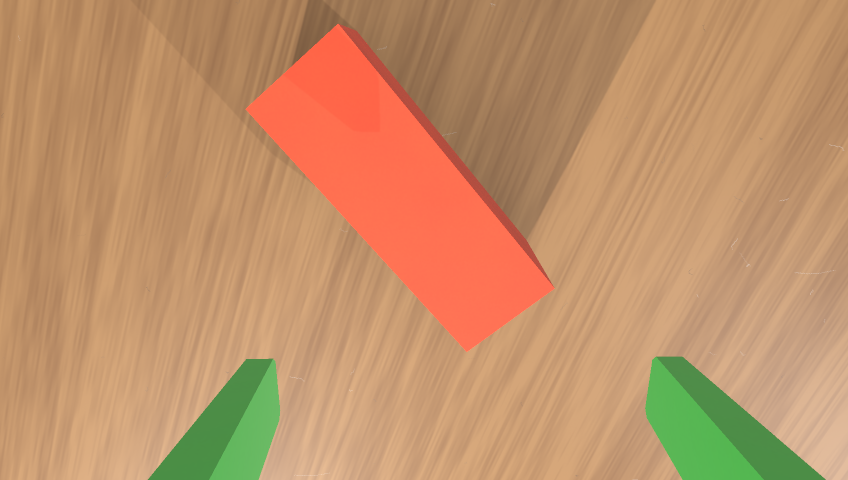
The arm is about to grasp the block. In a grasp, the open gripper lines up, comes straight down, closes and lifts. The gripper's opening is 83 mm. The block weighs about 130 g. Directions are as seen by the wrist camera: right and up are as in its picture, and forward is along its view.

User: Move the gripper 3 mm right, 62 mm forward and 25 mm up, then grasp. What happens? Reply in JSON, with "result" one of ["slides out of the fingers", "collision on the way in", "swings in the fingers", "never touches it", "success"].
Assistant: {"result": "success"}
